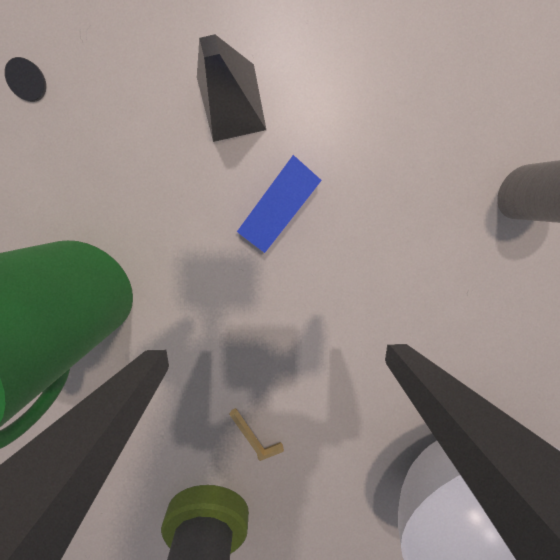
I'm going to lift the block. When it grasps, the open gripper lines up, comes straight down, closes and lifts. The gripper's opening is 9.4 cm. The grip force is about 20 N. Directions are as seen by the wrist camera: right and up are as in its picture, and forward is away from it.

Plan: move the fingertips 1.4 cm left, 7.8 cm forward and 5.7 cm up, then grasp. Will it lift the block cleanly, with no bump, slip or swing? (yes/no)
no

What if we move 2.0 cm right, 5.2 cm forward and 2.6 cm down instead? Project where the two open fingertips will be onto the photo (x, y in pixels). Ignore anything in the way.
(236, 373) and (383, 369)

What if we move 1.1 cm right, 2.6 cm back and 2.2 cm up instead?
(166, 315) and (452, 310)

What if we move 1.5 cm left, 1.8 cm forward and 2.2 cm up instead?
(153, 301) and (341, 298)

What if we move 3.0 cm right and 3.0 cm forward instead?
(248, 340) and (416, 336)
